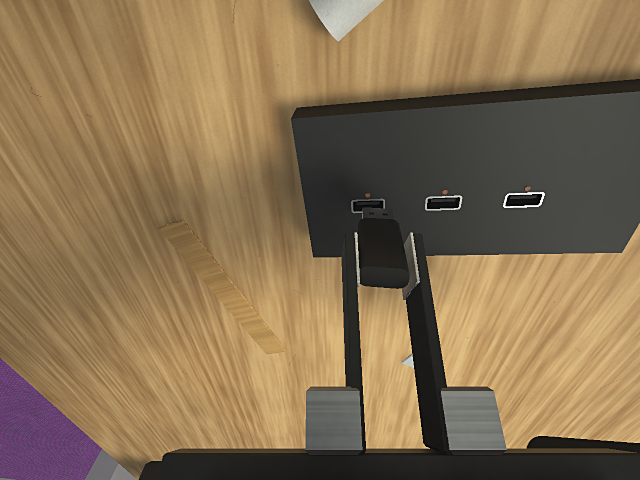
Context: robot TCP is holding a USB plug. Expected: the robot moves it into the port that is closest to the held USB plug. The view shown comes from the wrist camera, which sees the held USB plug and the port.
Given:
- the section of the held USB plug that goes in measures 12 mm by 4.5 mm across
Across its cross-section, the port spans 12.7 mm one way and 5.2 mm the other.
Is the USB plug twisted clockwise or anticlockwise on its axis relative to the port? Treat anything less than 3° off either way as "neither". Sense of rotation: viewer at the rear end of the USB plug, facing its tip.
Clockwise
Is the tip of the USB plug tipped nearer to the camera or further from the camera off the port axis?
Further
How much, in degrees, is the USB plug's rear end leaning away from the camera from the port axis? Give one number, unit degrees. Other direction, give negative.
-8
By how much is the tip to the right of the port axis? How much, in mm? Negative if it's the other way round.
+3.6
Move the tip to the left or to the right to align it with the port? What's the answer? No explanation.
Left
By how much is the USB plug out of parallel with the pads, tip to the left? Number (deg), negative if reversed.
-6
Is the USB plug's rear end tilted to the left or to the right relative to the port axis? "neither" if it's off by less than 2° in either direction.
neither
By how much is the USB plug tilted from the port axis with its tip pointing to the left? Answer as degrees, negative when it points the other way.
+1
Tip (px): [377, 212]
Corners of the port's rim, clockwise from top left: [352, 201], [383, 200], [383, 210], [353, 211]
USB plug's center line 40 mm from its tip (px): [382, 269]
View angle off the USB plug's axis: 26°
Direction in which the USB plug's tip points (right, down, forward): [0.11, -0.50, 0.86]
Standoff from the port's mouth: 5.4 mm
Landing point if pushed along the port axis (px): [376, 205]
